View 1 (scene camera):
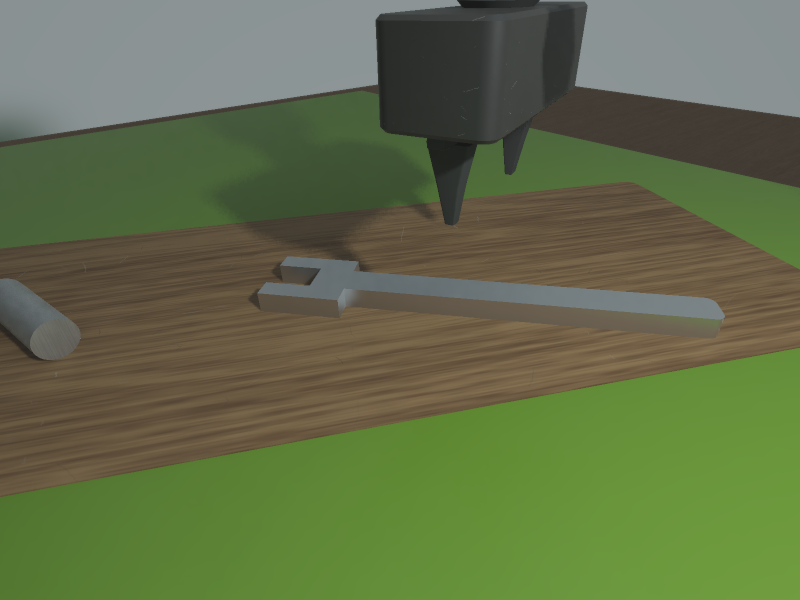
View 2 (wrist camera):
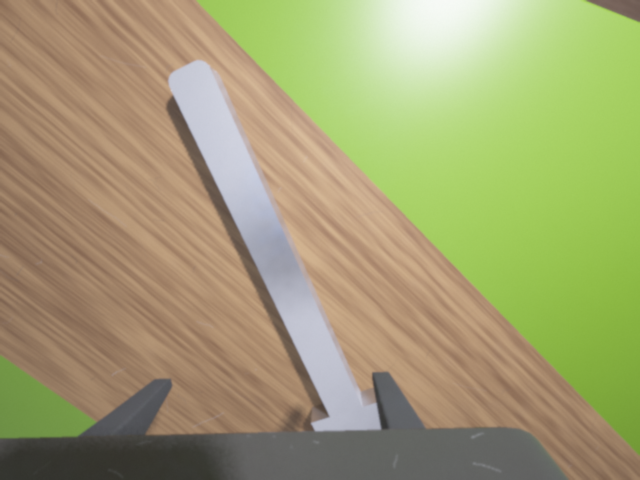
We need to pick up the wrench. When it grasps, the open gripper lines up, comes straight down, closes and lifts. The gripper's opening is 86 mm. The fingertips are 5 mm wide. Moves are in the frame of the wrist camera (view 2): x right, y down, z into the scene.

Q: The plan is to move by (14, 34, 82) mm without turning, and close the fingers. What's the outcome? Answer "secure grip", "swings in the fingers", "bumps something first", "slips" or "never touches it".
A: swings in the fingers

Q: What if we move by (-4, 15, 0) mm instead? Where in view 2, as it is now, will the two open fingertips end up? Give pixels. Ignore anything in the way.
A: (163, 416) and (363, 411)

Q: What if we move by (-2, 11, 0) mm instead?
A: (167, 407) and (367, 402)

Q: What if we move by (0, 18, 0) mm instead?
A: (171, 424) and (372, 419)
